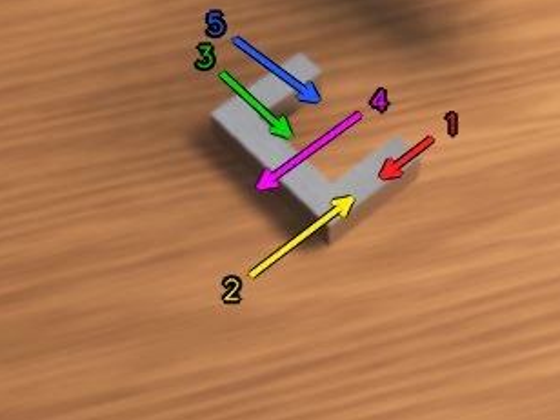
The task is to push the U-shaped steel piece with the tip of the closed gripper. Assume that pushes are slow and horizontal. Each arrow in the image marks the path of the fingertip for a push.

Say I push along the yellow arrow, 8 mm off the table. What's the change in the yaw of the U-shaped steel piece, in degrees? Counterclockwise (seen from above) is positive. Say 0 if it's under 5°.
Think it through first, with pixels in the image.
The push goes from (252, 274) to (350, 199).
In the image, it goes mostly right.
The center of mass is at (303, 153).
The push's line passes below the center of mass.
Pushing right, below the center of mass, turns it counterclockwise.
Answer: 37
